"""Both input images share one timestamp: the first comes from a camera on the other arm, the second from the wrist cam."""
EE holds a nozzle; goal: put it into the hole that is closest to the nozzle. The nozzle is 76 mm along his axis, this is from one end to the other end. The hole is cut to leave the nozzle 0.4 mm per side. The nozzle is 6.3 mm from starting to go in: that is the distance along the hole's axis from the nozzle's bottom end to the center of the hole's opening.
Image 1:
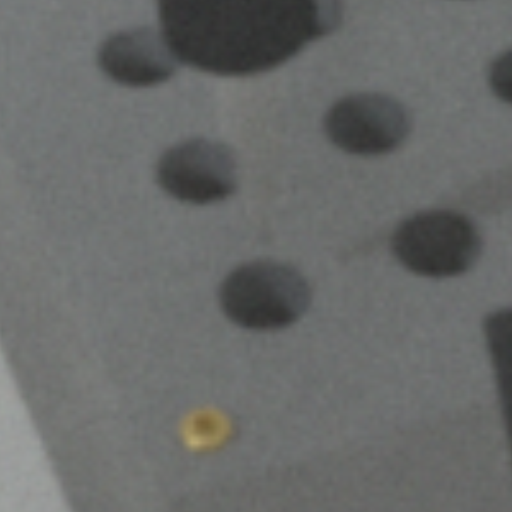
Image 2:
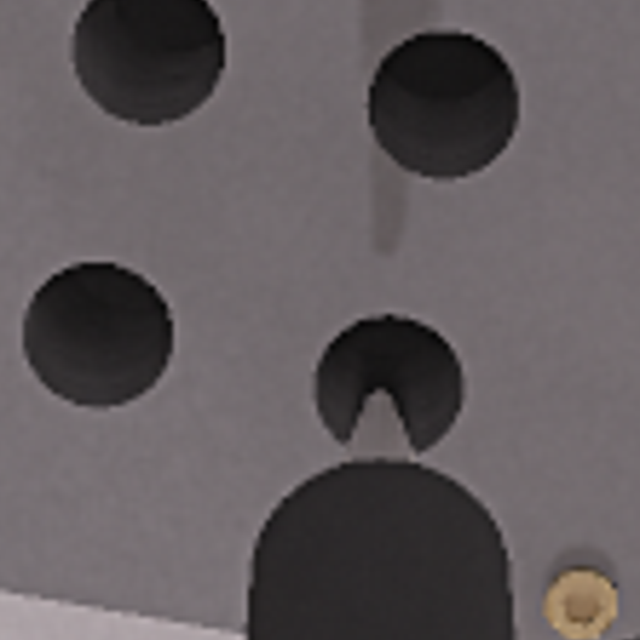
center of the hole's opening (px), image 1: (265, 294)
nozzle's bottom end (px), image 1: (266, 239)
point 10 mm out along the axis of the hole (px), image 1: (262, 216)
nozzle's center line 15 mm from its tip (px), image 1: (252, 123)
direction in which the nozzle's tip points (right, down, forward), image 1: [0.06, 0.68, 0.73]
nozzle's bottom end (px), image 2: (379, 404)
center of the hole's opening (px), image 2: (388, 387)
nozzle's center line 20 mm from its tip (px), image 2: (379, 528)
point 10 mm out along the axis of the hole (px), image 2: (386, 430)
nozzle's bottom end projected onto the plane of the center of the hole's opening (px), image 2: (380, 378)
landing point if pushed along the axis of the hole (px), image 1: (267, 288)

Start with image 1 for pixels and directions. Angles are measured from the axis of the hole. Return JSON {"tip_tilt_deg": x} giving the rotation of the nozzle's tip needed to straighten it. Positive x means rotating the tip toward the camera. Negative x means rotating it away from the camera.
{"tip_tilt_deg": 3.0}

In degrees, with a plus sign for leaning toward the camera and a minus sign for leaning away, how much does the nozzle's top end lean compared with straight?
+3.0°

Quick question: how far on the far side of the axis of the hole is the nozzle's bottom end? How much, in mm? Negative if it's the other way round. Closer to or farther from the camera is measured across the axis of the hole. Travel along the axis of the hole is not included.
0.7

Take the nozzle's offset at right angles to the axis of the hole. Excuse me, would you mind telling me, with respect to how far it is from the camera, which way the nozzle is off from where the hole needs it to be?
Too far from the camera
